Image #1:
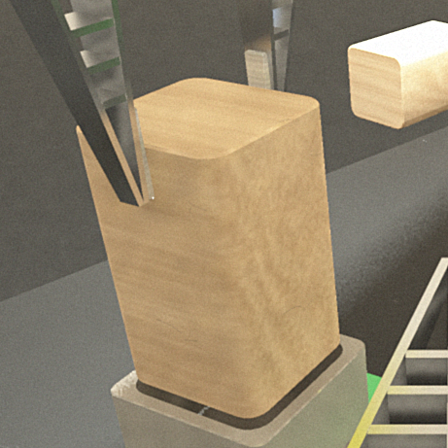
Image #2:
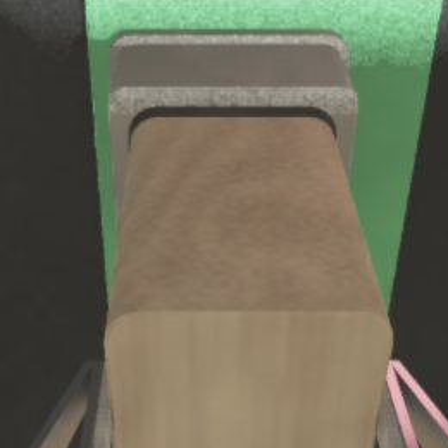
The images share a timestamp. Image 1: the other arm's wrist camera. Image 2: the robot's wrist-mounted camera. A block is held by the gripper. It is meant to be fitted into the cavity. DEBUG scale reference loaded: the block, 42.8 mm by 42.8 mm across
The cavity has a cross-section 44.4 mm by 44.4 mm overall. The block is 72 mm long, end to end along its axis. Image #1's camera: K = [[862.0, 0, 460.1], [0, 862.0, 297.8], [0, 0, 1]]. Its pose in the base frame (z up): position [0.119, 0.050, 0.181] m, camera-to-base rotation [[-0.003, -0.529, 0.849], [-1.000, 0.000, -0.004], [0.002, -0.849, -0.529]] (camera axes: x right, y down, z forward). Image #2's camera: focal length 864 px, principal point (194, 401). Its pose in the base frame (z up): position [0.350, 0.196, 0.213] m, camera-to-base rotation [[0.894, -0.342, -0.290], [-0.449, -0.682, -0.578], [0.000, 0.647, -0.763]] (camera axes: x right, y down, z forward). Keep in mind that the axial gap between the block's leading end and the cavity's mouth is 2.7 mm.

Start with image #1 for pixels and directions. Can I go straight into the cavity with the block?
Yes. It's lined up and straight, so guide it straight in.

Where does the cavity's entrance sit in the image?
(242, 365)

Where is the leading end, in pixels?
(241, 358)

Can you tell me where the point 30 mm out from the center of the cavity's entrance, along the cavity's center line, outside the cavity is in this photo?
(227, 273)

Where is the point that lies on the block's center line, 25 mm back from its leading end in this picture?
(229, 281)

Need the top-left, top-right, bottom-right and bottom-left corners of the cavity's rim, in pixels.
(125, 387), (230, 308), (351, 345), (256, 435)

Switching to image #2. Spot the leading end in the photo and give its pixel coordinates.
(230, 209)

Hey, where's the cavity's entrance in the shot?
(230, 203)

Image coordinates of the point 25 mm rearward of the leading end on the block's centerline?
(234, 269)

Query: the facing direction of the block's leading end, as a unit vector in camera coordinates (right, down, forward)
[0.00, -0.65, 0.76]

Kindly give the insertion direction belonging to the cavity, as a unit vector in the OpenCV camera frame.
[0.00, -0.65, 0.76]

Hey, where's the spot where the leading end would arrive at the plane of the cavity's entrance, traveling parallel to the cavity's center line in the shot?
(230, 204)

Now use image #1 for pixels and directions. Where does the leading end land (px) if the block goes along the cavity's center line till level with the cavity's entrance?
(243, 365)
